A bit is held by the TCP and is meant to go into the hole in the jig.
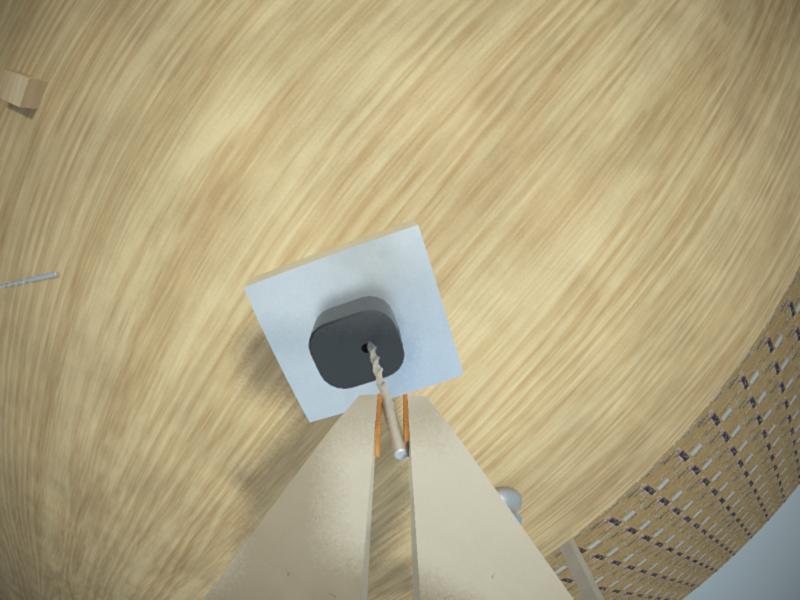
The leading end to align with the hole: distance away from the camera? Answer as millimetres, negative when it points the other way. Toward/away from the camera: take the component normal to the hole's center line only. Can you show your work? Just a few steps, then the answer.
Leading end at [371, 344], hole at [366, 348]
Gap along the axis ≈ 0.3 mm
Pushed straight in, it lands at [371, 344]
Its miss has a component of 3.9 px nearer to the camera
Scale that way ≈ 2.45 px/mm
Offset = 3.9 / 2.45 = 1.6 mm
=> 1.6
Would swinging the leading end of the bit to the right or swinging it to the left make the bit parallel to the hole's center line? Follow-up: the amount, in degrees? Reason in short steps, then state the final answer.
Leading end at [371, 344]
50 mm back along its center line: [393, 427]
If it were straight, that would be at [374, 427]
The difference has a component of 19.6 px to the right
At about 3.95 px/mm, that's 19.6 / 3.95 = 5.0 mm
Its rear end leans asin(5.0 / 50) = 6° that way, so its leading end points to the left
=> 6° right
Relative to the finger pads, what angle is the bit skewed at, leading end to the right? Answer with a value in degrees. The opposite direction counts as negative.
-10
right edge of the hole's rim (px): [371, 348]
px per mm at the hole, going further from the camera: 2.4
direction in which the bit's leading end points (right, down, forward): [-0.17, -0.32, 0.93]
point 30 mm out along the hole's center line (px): [366, 391]
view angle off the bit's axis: 26°
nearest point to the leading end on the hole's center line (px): [366, 348]
